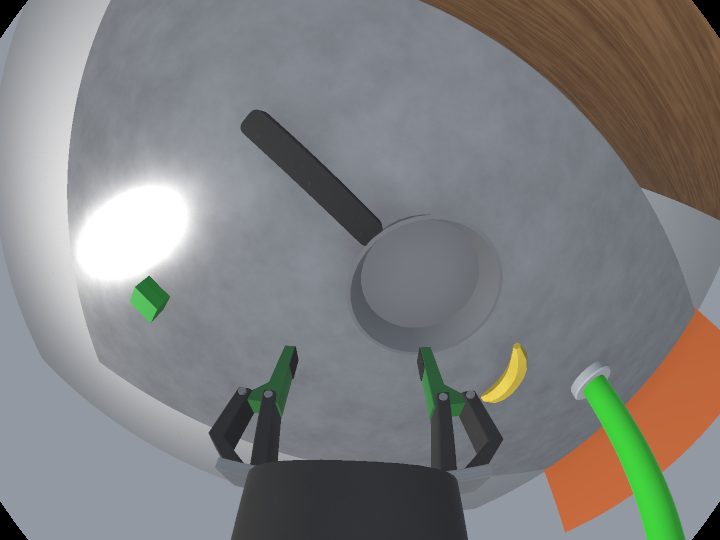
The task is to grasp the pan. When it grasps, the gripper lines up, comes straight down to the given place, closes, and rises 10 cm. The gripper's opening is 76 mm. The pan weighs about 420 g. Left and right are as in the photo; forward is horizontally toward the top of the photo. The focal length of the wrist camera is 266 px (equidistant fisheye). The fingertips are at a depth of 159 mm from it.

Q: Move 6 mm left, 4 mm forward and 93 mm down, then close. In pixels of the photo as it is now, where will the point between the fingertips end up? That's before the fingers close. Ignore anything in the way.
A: [353, 278]

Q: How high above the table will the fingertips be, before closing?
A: 14 mm

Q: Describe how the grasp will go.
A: It swings in the fingers, since they grip too far from its center of mass.
